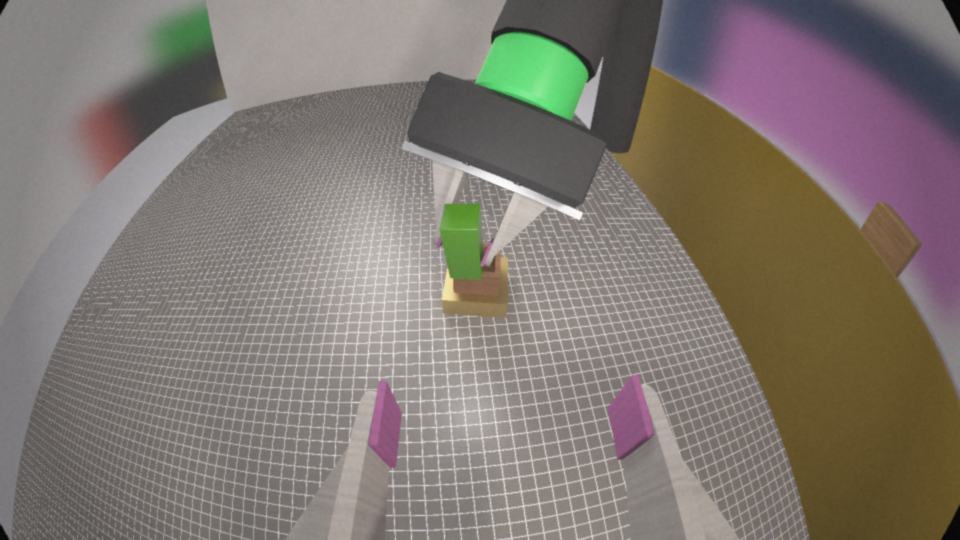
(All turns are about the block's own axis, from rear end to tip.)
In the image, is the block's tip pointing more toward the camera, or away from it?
Away
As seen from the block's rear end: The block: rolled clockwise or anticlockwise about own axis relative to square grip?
Anticlockwise
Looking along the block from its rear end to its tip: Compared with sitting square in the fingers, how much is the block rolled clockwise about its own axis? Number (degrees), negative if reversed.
-14
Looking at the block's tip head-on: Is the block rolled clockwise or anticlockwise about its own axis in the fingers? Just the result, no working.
Clockwise
